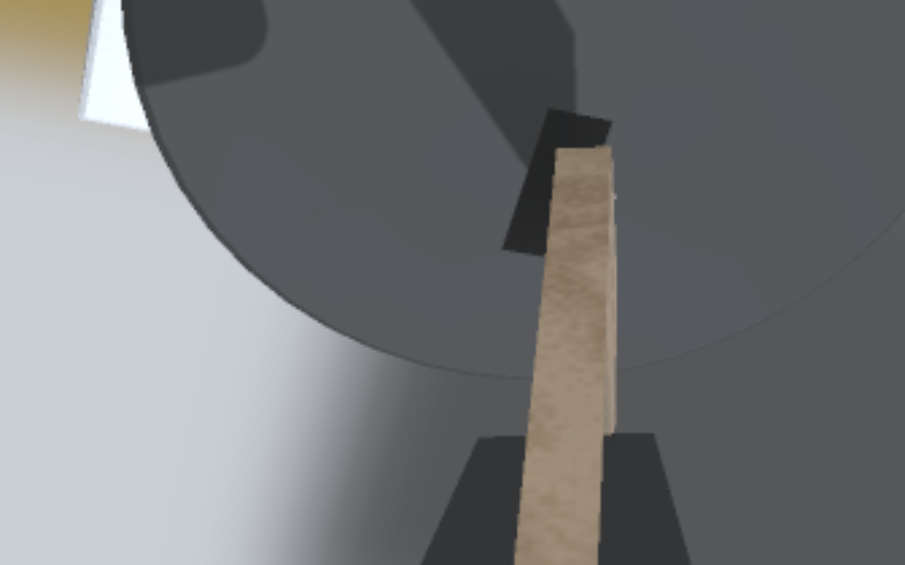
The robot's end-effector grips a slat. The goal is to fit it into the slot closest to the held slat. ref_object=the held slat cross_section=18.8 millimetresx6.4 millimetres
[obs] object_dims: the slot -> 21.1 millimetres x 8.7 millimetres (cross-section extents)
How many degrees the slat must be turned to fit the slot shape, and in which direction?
21° clockwise

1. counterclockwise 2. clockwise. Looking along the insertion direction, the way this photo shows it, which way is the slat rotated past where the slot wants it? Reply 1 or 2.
1

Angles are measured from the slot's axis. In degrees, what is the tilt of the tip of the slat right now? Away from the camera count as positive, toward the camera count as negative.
+9°

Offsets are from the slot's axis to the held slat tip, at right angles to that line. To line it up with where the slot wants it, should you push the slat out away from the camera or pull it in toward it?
Push out

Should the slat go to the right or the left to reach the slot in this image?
The left

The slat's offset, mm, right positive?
2 mm

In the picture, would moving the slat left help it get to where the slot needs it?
Yes

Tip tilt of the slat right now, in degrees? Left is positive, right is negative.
-11°

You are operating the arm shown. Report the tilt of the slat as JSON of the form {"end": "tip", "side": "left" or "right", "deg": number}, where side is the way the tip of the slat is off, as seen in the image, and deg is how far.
{"end": "tip", "side": "right", "deg": 11}
